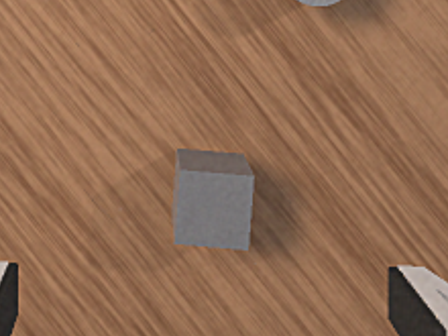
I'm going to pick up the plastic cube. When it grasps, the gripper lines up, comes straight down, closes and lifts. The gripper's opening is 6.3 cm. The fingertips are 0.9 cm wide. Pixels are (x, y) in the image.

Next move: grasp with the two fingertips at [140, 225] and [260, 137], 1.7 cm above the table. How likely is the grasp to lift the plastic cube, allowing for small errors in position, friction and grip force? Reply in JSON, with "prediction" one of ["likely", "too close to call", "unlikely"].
{"prediction": "unlikely"}
